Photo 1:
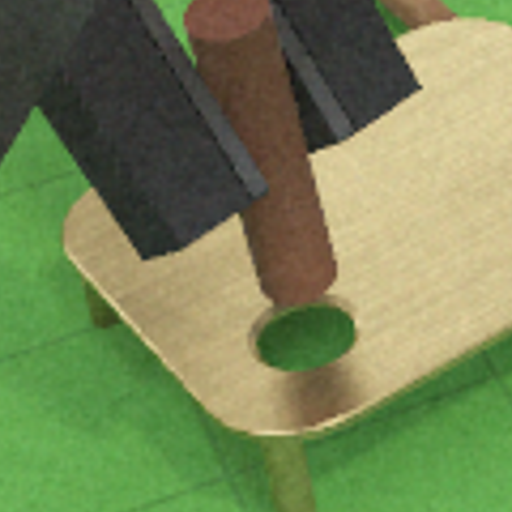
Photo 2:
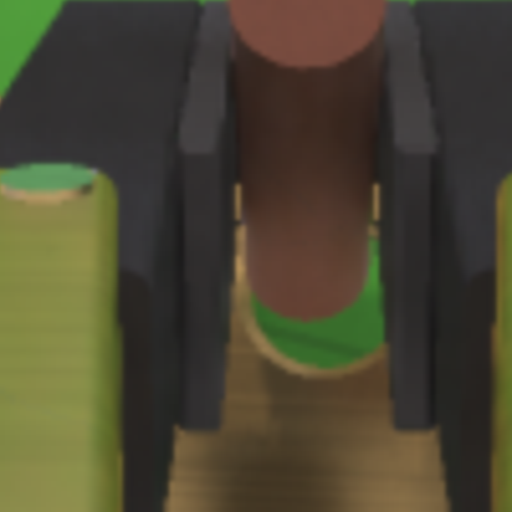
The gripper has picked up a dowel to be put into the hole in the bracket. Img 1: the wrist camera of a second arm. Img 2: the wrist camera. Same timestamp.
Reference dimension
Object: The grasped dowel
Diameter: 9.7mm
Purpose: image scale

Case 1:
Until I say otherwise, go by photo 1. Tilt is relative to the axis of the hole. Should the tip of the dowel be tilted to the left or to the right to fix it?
The tip should be tilted to the left.
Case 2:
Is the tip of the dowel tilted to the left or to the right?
The tip is tilted to the right.
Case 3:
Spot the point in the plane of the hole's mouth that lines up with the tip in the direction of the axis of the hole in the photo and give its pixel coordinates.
x=308, y=327
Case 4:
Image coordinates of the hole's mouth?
x=305, y=331
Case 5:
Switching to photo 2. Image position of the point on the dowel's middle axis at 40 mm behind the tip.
x=307, y=17
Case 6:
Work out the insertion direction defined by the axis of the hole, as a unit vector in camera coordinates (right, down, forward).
[0.10, 0.38, 0.92]
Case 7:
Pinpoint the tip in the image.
x=307, y=262
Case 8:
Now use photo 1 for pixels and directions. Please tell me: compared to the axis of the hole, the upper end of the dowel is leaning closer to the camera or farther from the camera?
Closer
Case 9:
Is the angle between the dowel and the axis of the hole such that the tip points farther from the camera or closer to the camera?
Farther
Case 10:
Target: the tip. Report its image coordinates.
x=298, y=275
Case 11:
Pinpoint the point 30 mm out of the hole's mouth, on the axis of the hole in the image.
x=266, y=134
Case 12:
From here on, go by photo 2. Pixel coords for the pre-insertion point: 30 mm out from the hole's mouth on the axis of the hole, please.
x=285, y=163
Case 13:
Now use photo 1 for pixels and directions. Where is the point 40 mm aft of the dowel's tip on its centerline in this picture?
x=231, y=29
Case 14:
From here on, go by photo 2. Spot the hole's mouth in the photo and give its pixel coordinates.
x=326, y=291
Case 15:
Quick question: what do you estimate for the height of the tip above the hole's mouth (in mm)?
8 mm
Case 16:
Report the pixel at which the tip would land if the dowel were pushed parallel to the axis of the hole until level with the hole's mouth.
x=317, y=293
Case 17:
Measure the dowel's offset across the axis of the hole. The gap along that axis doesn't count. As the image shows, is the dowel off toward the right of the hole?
No
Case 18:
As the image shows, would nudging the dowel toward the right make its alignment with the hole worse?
No
